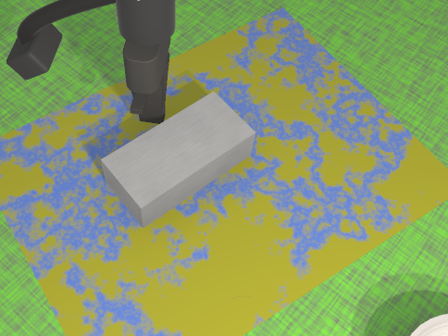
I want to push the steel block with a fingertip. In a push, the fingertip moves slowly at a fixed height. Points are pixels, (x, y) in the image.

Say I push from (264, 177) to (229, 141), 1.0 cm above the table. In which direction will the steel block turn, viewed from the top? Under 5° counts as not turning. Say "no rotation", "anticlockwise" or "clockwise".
anticlockwise
